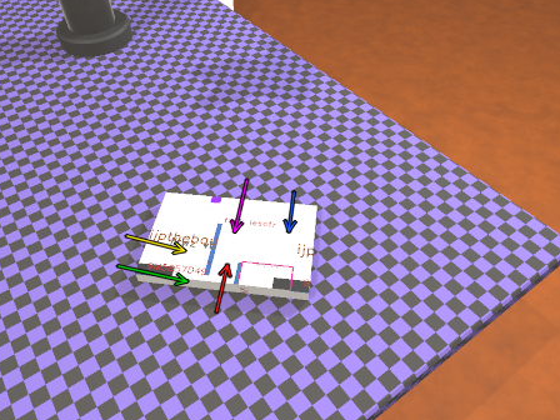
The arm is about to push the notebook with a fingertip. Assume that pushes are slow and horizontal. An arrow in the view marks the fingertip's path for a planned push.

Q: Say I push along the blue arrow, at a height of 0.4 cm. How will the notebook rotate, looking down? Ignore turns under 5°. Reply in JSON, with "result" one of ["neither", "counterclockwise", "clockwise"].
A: {"result": "clockwise"}
